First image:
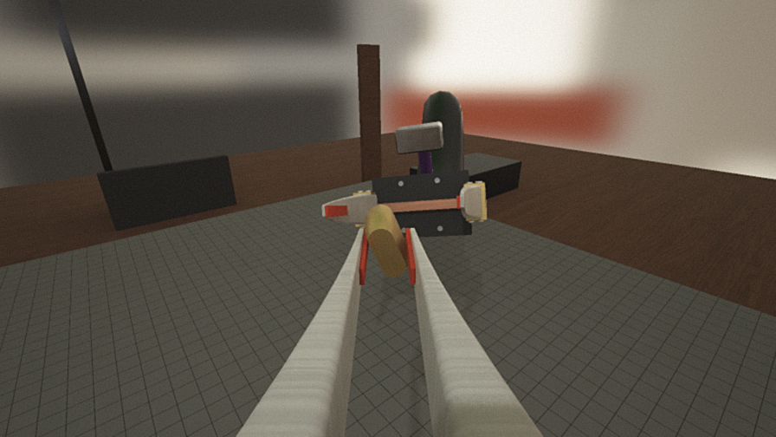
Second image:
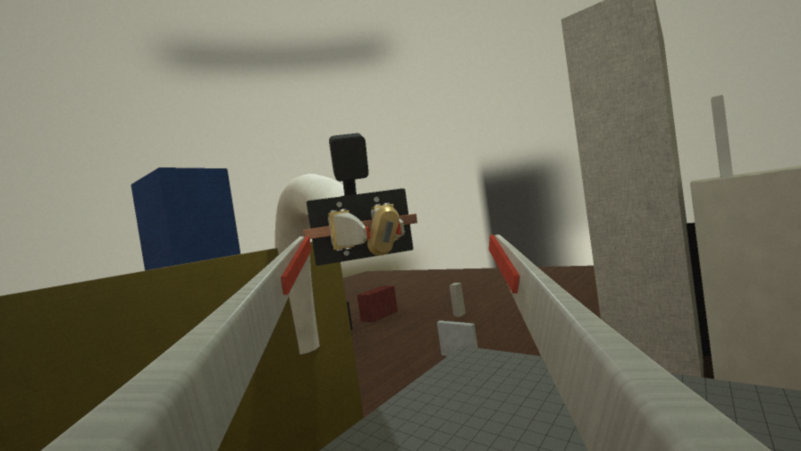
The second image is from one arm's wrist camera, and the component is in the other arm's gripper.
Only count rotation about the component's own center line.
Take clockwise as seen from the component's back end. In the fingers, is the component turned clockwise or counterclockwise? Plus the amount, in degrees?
Counterclockwise, 22.9 deg

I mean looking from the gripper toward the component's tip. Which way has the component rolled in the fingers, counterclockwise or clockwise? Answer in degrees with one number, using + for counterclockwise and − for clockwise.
+22.9

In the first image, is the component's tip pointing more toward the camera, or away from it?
Away

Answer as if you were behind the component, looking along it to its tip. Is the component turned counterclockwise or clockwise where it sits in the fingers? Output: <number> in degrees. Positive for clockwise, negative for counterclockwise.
-22.9

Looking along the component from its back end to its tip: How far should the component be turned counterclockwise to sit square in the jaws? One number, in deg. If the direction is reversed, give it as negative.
-22.9
